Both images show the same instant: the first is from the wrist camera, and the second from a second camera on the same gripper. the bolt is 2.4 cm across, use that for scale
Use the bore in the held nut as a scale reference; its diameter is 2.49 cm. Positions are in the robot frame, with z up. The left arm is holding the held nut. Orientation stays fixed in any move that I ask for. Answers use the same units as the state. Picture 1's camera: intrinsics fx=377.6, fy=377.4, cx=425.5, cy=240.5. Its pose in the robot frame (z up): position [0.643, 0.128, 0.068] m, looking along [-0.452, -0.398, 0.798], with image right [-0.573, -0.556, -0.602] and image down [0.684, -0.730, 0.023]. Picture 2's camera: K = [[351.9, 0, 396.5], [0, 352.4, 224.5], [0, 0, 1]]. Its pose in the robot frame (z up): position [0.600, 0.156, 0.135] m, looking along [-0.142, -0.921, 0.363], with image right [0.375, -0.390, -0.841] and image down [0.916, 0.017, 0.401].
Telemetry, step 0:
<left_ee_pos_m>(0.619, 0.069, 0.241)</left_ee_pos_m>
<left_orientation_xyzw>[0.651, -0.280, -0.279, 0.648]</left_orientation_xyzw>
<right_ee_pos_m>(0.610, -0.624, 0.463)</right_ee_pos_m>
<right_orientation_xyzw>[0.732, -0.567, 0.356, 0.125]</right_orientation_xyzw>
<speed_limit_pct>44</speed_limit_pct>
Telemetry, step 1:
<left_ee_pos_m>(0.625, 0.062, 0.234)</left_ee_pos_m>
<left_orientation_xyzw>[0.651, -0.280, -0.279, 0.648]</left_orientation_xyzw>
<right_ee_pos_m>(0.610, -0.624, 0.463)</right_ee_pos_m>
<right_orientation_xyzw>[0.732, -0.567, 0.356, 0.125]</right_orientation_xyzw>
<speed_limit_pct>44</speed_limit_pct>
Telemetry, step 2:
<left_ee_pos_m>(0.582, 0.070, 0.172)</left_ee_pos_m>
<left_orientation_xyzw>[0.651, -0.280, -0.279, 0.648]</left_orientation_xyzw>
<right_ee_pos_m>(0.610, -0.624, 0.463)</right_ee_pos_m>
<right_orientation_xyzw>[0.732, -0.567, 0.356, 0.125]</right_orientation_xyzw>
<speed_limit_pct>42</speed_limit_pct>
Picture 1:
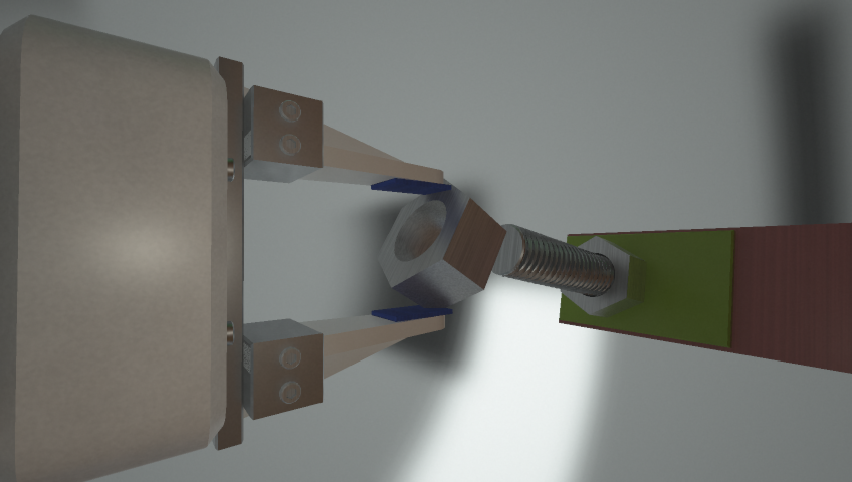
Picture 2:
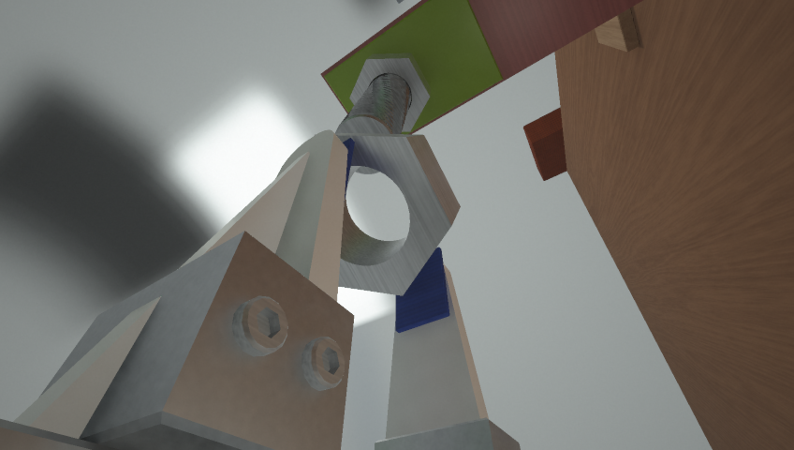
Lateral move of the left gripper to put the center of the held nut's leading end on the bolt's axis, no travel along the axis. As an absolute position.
(0.574, 0.076, 0.179)
